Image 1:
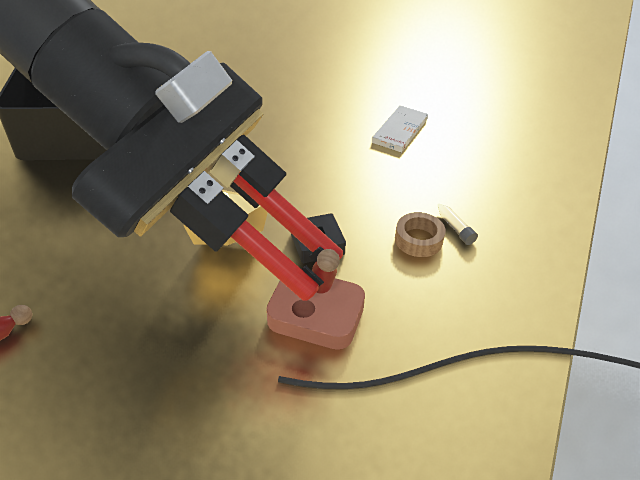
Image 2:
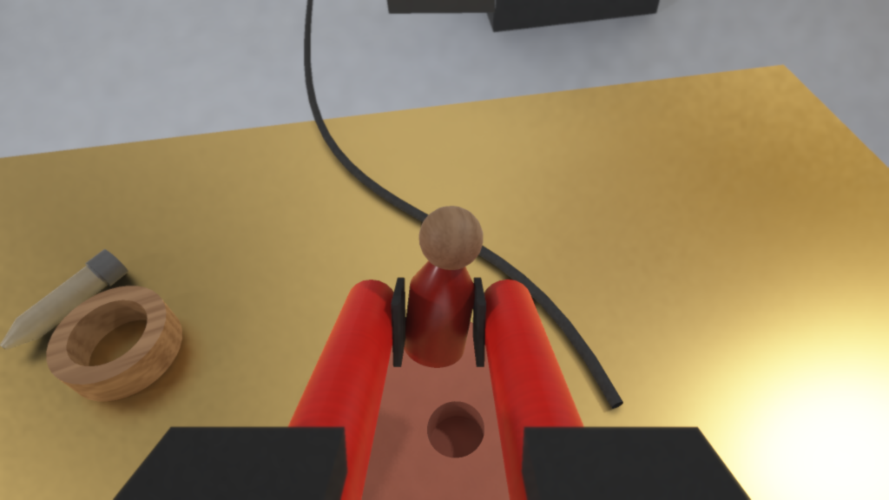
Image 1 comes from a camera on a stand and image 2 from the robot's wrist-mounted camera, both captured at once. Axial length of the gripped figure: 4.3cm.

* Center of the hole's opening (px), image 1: (303, 308)
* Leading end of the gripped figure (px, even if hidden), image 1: (320, 282)
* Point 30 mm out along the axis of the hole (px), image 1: (303, 281)
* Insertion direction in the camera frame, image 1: [-0.02, 0.71, 0.70]
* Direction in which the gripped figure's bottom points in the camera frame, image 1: [-0.15, 0.47, 0.87]
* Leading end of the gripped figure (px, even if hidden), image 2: (433, 345)
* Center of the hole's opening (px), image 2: (455, 428)
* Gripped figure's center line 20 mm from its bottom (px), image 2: (442, 288)
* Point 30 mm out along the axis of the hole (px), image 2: (450, 383)
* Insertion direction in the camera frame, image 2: [0.06, 0.65, 0.76]
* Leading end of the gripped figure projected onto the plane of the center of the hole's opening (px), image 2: (441, 394)
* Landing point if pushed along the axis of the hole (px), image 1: (319, 310)
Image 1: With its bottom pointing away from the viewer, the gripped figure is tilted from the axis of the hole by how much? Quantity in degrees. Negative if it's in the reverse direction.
+16.9
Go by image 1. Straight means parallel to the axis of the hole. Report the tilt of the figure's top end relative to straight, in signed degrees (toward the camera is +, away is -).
+16.9°
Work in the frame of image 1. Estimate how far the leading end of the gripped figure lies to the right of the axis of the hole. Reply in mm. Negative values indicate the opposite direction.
+11.7
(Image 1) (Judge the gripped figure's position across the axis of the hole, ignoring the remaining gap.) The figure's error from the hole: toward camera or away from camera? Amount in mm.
Toward camera, 1.6 mm.
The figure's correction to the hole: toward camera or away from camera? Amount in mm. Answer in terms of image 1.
Away from camera, 1.6 mm.
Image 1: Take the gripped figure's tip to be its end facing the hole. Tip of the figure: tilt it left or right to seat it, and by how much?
Right by 7.6°
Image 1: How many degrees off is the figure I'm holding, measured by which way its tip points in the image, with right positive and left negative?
-7.6°
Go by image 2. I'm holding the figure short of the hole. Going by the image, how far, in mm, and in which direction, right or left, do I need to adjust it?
3.0 mm, right
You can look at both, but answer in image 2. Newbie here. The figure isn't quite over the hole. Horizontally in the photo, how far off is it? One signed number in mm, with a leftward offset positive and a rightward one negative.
+3.0 mm
